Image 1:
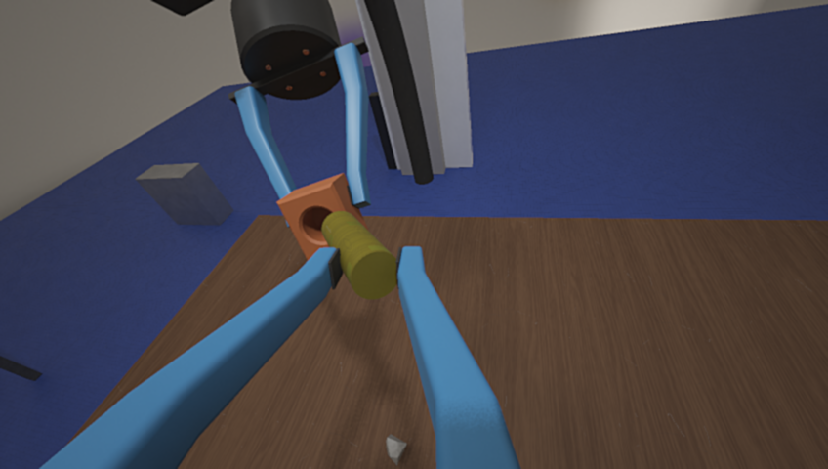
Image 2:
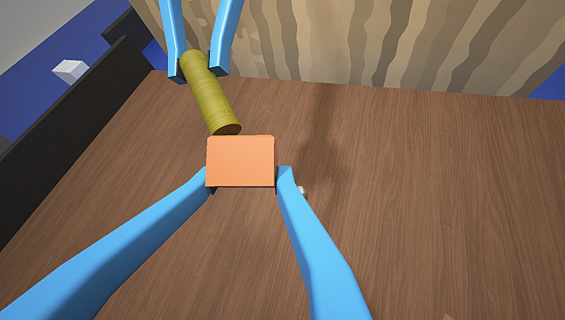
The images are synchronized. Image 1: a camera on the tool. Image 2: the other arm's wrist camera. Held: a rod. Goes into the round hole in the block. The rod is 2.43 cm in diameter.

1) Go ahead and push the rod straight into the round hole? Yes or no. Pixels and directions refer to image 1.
No. Swing the rod's rear end 27° left and 3° toward the bottom of the picture, pivoting on its leading end. Shift the rod 17 mm left and 2 mm toward the bottom of the picture. Then push it straight in.

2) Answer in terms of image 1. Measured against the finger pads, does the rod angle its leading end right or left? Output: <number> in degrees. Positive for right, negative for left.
-27
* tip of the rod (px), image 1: (340, 228)
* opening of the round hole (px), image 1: (319, 225)
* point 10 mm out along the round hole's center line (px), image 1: (314, 231)
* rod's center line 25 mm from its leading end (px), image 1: (349, 240)
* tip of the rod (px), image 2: (227, 133)
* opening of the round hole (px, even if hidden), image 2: (247, 143)
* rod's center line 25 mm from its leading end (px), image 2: (215, 107)
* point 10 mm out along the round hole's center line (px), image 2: (247, 130)
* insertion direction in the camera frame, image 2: [0.00, 0.99, -0.15]
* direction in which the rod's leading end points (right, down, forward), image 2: [0.45, 0.86, -0.25]
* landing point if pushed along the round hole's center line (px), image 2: (226, 144)
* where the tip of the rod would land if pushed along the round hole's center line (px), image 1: (343, 223)
